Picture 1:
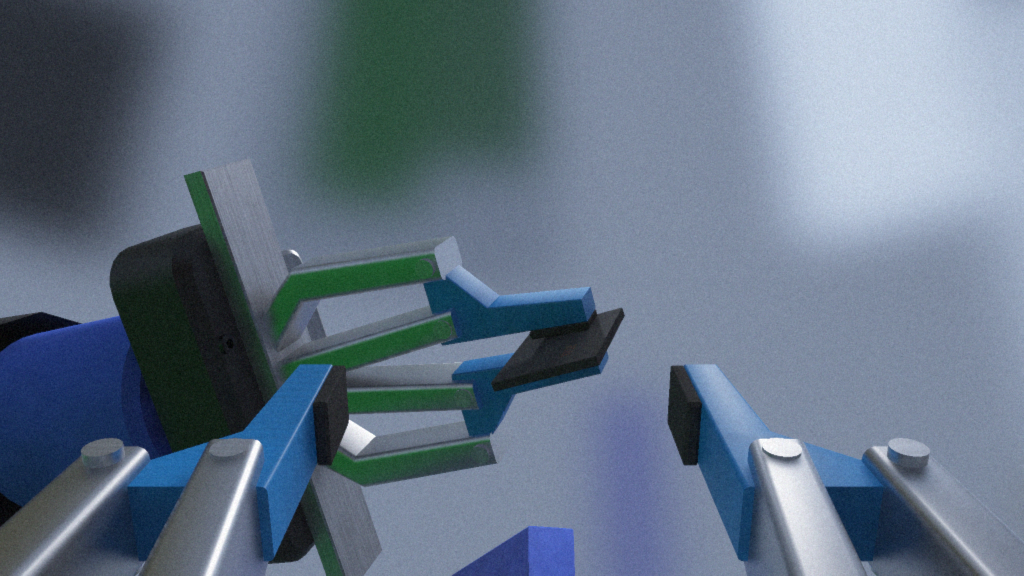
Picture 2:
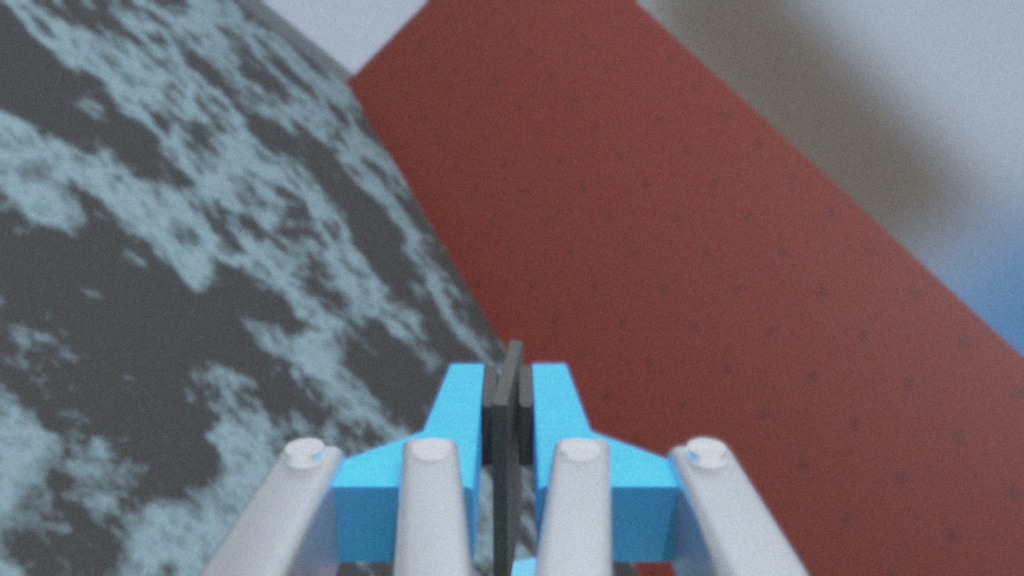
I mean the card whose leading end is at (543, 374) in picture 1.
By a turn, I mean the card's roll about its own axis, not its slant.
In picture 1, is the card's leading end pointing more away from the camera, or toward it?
toward
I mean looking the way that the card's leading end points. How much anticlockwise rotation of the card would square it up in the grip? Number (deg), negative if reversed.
5
